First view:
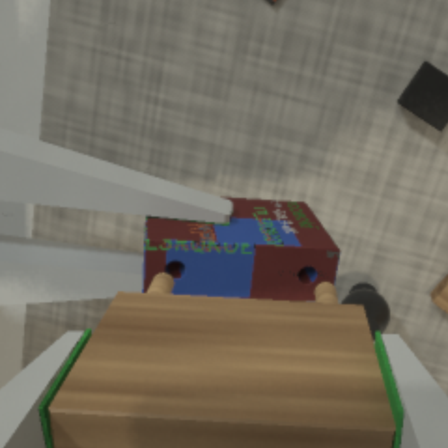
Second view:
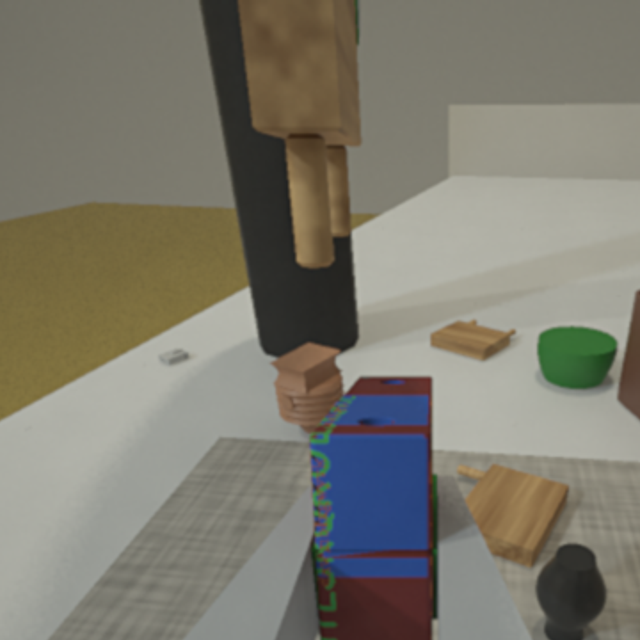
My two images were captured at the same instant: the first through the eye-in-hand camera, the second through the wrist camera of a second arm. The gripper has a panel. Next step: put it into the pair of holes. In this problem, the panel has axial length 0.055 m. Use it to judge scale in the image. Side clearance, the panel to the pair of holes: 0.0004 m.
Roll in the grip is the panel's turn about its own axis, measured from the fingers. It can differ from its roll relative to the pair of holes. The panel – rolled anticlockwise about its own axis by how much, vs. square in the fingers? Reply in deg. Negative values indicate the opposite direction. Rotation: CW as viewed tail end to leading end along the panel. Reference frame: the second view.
-3
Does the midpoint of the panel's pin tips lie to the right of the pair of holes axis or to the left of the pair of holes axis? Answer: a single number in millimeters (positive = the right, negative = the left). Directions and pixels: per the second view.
-9.0
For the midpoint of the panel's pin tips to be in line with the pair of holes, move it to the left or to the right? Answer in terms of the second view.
Right
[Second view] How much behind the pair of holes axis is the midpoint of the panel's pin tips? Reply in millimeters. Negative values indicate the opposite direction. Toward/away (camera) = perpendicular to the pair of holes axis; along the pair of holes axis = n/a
-2.8
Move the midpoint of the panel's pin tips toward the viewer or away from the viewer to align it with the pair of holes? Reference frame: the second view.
Away
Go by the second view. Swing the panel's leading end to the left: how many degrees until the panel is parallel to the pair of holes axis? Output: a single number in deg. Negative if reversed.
1
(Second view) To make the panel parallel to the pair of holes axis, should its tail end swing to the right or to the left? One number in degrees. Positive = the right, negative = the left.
1
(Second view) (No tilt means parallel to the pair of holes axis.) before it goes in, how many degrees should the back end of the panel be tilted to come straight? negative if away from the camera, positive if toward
-11°
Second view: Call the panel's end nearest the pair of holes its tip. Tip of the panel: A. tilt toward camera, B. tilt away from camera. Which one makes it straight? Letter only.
A
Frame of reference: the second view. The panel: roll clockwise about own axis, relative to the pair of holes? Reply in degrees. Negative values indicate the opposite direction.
-4
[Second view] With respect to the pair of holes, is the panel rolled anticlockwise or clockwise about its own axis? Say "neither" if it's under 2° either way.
Anticlockwise
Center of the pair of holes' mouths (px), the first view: x=243, y=272
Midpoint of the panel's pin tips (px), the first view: x=244, y=286
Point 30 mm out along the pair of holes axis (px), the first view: x=260, y=327
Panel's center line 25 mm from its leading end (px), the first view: x=236, y=341
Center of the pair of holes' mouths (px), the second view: x=386, y=397
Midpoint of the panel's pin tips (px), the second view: x=329, y=247
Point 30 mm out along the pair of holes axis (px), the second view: x=382, y=225
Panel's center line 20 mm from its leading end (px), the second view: x=319, y=109
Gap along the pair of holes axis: 26.1 mm
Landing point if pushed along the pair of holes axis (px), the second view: x=336, y=402
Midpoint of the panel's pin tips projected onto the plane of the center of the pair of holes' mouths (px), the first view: x=231, y=243
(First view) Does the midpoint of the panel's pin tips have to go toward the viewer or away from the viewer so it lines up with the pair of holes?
Away
